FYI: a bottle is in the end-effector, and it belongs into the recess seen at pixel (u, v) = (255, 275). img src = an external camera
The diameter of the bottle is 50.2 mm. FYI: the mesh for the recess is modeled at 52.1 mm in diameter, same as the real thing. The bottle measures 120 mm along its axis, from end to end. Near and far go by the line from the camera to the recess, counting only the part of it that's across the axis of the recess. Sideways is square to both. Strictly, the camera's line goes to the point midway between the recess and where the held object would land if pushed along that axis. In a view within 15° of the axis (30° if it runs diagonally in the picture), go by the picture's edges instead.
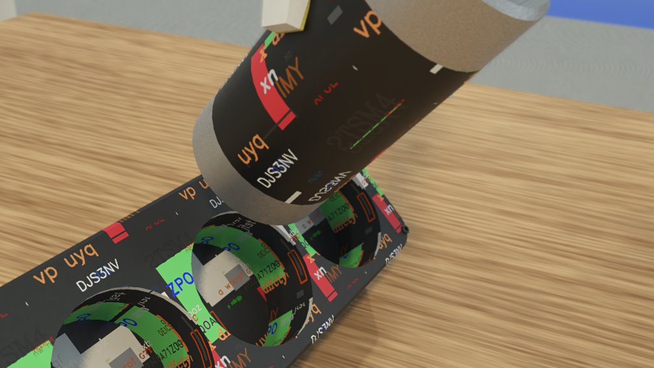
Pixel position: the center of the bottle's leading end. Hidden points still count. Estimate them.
(257, 162)
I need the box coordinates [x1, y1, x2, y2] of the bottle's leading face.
[195, 106, 313, 222]
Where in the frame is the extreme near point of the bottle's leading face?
(214, 191)
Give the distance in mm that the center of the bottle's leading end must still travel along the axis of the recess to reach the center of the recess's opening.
27.8 mm
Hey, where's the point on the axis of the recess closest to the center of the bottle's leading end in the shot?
(301, 243)
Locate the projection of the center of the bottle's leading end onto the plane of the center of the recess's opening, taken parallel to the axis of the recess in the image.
(214, 199)
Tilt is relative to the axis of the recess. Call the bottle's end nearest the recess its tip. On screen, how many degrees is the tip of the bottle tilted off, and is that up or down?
3°, down
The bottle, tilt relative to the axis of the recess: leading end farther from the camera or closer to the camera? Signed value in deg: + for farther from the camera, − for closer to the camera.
3
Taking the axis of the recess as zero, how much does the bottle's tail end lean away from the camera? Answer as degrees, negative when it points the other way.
-3
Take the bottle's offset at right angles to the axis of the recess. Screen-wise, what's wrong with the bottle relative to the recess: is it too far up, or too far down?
It's too far up on the screen.
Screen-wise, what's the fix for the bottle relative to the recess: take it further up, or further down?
Take it further down on the screen.
